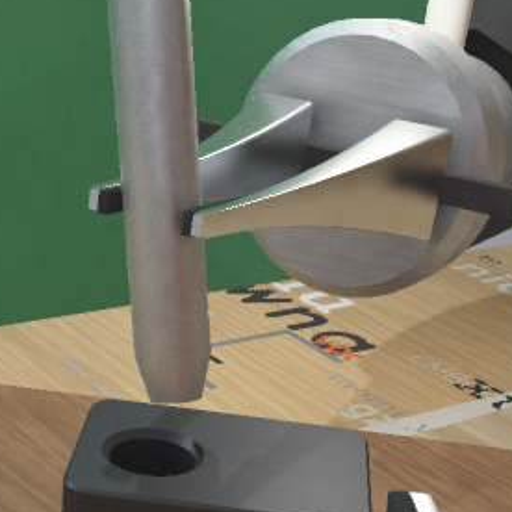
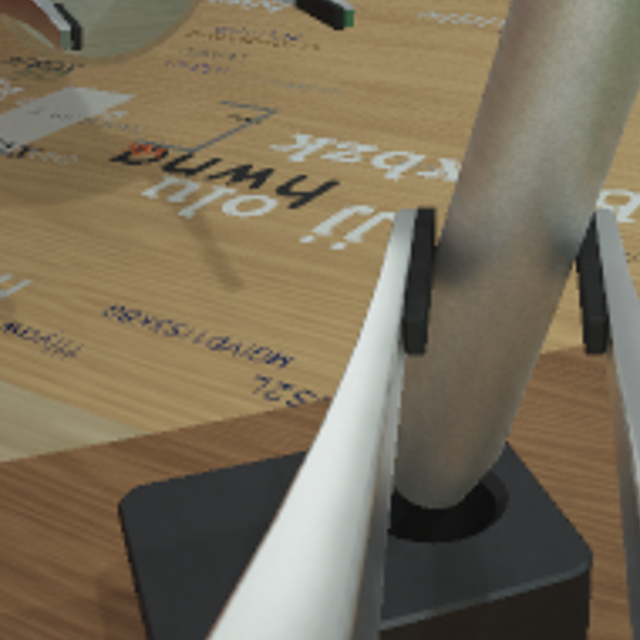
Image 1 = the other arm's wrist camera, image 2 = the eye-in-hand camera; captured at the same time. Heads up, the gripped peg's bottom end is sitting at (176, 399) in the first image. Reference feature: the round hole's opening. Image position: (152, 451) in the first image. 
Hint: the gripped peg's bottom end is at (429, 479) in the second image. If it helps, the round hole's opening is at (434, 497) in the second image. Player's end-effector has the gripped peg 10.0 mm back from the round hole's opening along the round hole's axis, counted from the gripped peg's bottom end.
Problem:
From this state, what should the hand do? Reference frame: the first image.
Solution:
Tilt the gripped peg's back end 10° right and 16° towards the camera, pivoting on its lower end. Shift the gripped peg 4 mm left and 8 mm towards the camera. Then slide it straight in.

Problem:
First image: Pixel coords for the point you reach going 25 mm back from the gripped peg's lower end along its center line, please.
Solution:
(168, 289)

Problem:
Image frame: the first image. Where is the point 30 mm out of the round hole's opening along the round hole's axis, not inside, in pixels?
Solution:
(164, 328)

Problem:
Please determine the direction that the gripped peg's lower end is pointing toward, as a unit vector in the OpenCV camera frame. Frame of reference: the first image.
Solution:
[0.07, 0.96, 0.25]

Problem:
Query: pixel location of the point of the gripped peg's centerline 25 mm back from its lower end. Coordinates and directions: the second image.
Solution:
(470, 356)

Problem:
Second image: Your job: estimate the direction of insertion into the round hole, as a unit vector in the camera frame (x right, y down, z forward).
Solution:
[0.00, 0.91, 0.41]

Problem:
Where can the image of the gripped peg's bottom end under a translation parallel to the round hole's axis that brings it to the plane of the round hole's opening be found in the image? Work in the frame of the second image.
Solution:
(431, 531)

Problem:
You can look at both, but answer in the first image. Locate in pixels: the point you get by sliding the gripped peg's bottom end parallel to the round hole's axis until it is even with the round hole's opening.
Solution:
(172, 437)

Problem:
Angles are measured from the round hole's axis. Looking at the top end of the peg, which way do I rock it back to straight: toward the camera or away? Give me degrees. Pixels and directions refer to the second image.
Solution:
Away from the camera, 11°

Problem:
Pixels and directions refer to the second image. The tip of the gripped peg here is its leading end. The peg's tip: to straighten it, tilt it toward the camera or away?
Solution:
Toward, by 11°.
